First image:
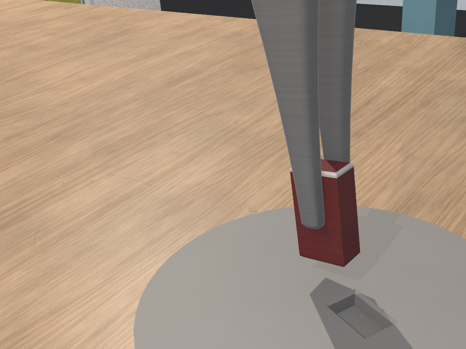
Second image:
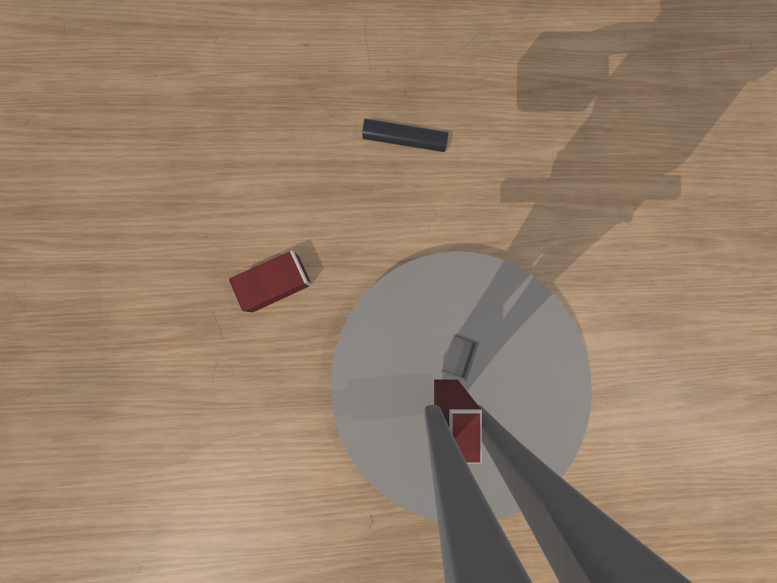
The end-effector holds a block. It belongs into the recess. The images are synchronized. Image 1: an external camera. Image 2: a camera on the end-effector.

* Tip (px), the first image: (329,255)
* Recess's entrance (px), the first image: (359,312)
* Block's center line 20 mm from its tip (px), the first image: (324,203)
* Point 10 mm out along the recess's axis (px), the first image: (360,287)
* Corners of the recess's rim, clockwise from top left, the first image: (327,303), (354,291), (393,321), (365,335)
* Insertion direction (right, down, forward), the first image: [0.08, 0.89, 0.46]
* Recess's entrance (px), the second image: (460,356)
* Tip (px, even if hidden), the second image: (445,398)
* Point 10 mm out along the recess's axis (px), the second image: (466,359)
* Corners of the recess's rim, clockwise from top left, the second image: (455,334), (477,343), (465,378), (443,370)
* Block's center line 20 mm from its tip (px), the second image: (456,418)
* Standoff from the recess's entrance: 9.6 mm
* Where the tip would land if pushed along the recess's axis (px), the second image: (440,393)
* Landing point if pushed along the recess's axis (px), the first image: (329,278)
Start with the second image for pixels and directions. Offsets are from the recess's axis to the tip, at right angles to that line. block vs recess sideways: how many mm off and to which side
10.4 mm, left
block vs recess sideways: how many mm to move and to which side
10.4 mm, right
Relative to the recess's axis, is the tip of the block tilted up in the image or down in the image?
Up
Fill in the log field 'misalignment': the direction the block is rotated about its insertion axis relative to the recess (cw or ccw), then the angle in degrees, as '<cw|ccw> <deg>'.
ccw 21
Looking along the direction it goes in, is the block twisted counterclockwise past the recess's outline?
Yes.
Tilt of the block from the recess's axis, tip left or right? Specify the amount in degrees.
3° right
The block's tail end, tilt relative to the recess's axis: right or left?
Left
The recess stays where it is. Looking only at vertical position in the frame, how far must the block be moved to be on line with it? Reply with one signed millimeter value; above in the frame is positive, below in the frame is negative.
+17.5 mm
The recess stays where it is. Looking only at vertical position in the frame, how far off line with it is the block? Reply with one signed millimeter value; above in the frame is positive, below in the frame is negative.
-17.5 mm
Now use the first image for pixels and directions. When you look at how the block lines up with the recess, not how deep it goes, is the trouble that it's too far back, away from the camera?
Yes
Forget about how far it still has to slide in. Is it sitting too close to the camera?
No
